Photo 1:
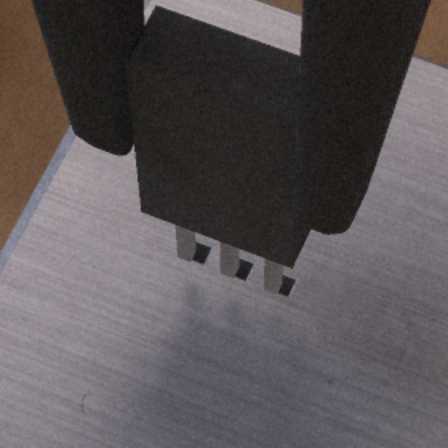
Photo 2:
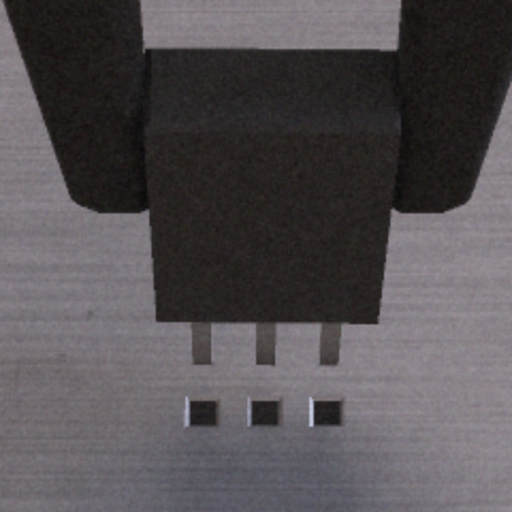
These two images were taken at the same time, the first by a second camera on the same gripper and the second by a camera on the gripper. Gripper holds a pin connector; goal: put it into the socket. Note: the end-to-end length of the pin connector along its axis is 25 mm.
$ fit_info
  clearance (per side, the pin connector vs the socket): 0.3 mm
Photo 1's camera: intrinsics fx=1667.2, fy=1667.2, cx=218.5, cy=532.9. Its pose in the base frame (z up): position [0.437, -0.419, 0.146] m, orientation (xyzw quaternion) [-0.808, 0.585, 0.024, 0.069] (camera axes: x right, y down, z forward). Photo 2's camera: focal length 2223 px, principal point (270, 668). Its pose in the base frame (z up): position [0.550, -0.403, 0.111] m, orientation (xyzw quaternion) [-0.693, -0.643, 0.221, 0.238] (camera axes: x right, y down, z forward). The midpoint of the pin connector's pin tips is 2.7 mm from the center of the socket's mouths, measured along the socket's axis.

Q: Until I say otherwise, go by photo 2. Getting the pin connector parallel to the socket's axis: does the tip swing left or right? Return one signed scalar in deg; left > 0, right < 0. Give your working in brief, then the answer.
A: Tip at (265, 356)
20 mm back along its center line: (270, 150)
If it were straight, that would be at (264, 150)
The difference has a component of 6.1 px right
At about 21.27 px/mm, that's 6.1 / 21.27 = 0.3 mm
Its tail end leans asin(0.3 / 20) = 1° that way, so its tip points left
Answer: -1
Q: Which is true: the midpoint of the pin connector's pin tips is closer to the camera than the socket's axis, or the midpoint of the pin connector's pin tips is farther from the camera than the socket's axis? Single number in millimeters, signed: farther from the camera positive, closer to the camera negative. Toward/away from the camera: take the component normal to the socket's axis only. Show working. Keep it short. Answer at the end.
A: Photo 2: tip at (265, 356), socket at (264, 411)
Photo 1: tip at (229, 270), socket at (240, 267)
Let g be the gap along the axis, d the offset away from photo 2's camera, and s the offset to the right in photo 2
s ≈ 0.0 mm
In photo 2 it looks 3.0 mm out along the axis: 0.46 g + 0.89 d = 3.0
In photo 1 it looks -0.3 mm out along the axis: 0.5 g - 0.81 d + 0.32 s = -0.3
Solving: g = 2.6 mm, d = 2.0 mm
Answer: +2.0
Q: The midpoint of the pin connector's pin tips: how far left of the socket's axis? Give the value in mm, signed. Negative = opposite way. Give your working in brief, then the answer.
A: Tip at (265, 356), socket at (264, 411)
Gap along the axis ≈ 2.7 mm
Pushed straight in, it lands at (265, 379)
Its miss has a component of 0.9 px right
Scale that way ≈ 17.73 px/mm
Offset = 0.9 / 17.73 = 0.1 mm
Answer: -0.1
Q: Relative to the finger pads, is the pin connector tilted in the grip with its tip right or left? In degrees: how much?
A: left, 1 deg
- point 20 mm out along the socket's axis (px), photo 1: (244, 112)
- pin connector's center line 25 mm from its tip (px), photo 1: (226, 60)
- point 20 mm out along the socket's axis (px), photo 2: (263, 218)
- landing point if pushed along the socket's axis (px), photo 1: (229, 288)
